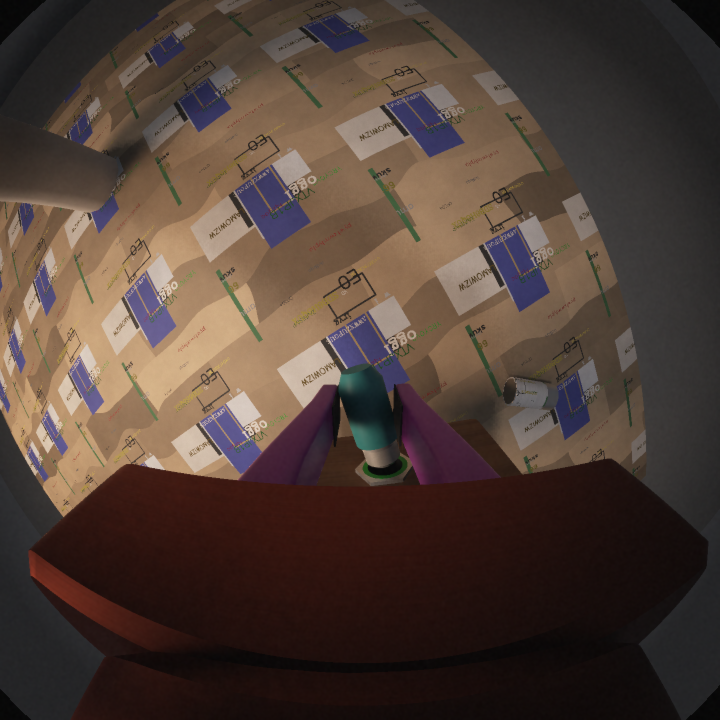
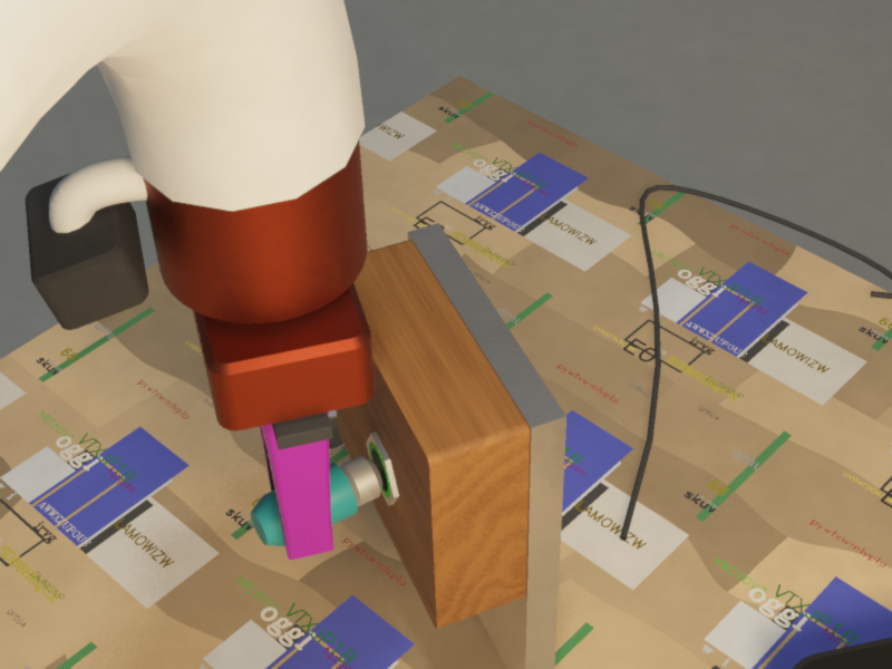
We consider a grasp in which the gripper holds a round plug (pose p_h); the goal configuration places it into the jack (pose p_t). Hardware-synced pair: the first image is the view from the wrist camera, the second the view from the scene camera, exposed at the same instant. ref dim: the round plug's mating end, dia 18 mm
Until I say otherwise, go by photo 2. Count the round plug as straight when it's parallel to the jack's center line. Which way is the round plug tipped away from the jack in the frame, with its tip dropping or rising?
rising
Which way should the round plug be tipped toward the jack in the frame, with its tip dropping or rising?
dropping
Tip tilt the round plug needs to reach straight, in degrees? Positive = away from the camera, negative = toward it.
-6°
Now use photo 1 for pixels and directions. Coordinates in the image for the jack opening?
(385, 465)
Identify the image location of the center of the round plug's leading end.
(384, 460)
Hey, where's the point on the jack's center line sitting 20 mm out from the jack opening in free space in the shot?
(380, 432)
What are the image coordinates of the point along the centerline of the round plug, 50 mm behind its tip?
(356, 371)
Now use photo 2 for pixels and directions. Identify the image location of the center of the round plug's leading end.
(374, 473)
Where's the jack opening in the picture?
(379, 470)
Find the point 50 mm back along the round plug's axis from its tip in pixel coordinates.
(262, 526)
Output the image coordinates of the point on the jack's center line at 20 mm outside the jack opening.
(332, 485)
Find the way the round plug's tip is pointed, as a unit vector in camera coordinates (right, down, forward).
[0.85, -0.37, 0.37]
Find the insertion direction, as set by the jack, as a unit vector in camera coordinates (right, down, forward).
[0.92, -0.28, 0.27]
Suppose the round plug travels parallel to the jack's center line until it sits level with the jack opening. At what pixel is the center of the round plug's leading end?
(379, 472)
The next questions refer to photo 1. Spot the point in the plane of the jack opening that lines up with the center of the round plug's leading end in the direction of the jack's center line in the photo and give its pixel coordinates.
(384, 464)
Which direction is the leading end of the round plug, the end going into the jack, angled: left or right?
right
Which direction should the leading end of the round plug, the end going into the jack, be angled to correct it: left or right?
left
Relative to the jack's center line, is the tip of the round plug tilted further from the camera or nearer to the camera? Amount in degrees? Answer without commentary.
0°
